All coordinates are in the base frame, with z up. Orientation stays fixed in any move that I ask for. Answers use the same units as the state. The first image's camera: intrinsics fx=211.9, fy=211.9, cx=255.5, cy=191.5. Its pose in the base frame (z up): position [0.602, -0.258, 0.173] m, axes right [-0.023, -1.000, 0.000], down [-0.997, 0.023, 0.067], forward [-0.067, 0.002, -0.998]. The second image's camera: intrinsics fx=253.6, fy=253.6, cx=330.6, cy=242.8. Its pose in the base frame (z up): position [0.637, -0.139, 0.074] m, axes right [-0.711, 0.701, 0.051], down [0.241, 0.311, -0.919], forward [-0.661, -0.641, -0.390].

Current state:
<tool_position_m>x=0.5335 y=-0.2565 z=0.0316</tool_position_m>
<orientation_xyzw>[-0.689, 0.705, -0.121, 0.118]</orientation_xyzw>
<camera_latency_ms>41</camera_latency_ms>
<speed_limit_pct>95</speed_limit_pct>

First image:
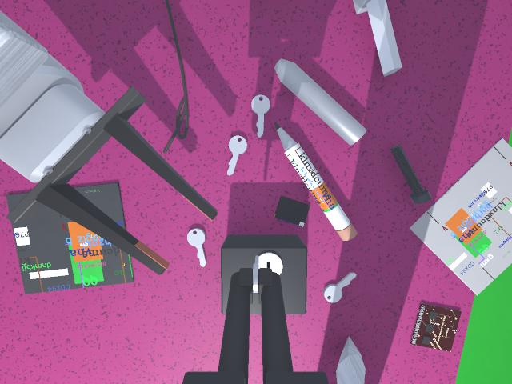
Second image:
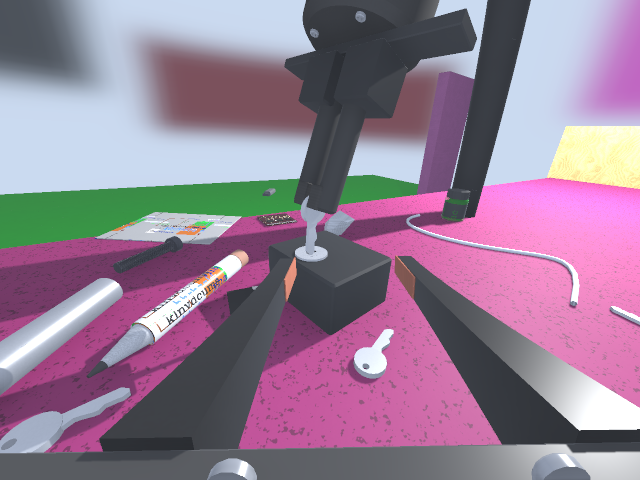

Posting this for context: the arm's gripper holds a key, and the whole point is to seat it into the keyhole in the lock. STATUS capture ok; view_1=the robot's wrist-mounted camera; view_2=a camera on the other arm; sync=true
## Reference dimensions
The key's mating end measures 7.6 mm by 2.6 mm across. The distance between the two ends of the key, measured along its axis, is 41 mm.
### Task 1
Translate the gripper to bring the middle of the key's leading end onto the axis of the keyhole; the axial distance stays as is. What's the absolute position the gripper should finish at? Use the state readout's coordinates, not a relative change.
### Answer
x=0.5243 y=-0.2662 z=0.0316
